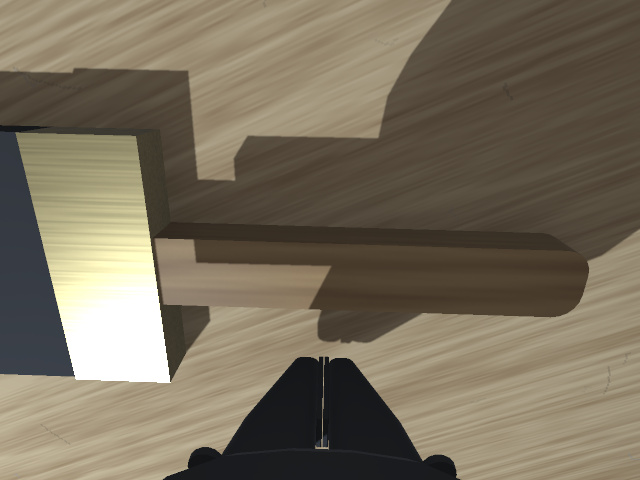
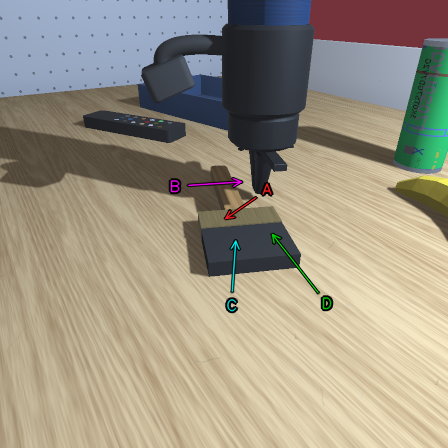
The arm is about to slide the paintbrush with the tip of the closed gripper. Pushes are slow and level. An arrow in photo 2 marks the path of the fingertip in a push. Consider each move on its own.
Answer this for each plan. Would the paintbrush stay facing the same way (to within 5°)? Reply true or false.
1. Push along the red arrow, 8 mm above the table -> false
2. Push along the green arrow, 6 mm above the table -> false
